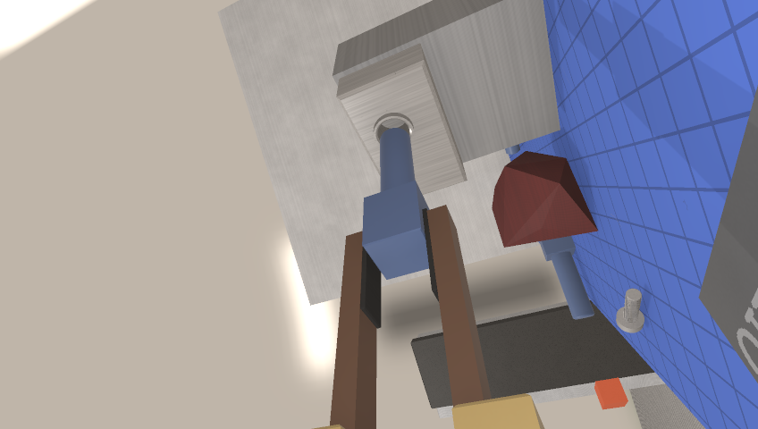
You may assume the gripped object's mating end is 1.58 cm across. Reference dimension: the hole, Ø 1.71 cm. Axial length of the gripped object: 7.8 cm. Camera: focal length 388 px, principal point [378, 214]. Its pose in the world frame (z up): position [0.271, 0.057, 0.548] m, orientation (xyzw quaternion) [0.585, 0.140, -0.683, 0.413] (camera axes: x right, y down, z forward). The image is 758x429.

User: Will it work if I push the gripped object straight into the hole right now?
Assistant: Yes. It's lined up and straight, so push it straight in.
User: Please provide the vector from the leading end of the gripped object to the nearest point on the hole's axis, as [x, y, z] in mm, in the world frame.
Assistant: [0.0, 0.0, 0.5]
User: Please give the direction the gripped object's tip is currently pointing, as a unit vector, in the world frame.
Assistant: [-1.00, -0.06, 0.00]
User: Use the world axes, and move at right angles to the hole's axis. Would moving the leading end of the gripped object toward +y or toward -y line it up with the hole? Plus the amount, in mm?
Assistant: 0.0 mm
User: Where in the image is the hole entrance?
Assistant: [393, 134]
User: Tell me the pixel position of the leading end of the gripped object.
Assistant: [395, 140]
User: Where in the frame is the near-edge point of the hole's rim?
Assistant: [392, 119]
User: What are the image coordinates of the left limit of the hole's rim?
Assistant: [377, 135]
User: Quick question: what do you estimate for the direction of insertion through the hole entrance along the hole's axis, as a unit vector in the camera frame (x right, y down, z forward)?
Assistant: [0.00, -0.69, 0.72]
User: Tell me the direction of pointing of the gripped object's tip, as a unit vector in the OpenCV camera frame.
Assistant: [-0.01, -0.69, 0.72]
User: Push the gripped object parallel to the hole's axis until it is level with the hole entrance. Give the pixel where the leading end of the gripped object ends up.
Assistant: [394, 134]
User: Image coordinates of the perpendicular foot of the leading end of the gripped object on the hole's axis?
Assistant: [394, 140]
